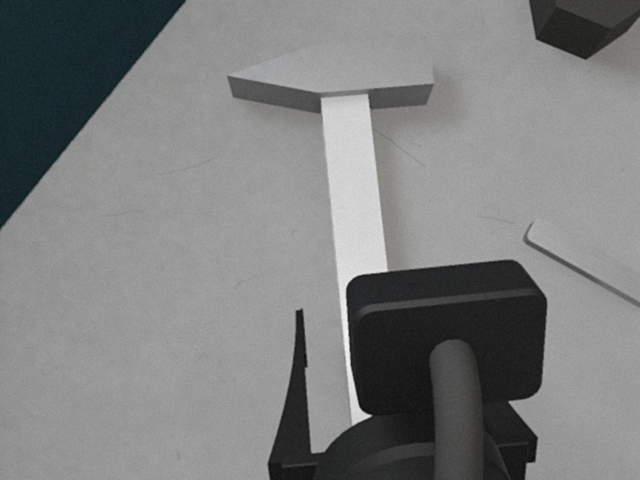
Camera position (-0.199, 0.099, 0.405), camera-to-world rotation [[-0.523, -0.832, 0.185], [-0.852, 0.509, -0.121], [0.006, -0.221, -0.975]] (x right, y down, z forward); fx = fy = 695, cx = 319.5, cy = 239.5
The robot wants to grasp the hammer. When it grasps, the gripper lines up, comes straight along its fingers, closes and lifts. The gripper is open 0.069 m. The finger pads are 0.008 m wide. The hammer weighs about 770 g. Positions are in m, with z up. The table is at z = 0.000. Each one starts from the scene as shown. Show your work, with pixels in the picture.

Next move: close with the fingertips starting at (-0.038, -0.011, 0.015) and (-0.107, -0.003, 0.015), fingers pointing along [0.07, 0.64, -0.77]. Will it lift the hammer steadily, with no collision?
Open fingertips: (330, 69) and (380, 167)
Their height above the table: 0.015 m
Way in: a finger hits the hammer at (357, 44).
Answer: No

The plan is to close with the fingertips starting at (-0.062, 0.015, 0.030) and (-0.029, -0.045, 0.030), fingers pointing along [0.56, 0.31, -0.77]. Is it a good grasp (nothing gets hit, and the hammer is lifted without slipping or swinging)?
Open fingertips: (314, 112) and (372, 18)
Their height above the table: 0.030 m
Way in: clear.
The fingers overlap it by 0.005 m from their tips.
They meet a corner or a slope.
That's too steep for friction to hold.
Answer: No
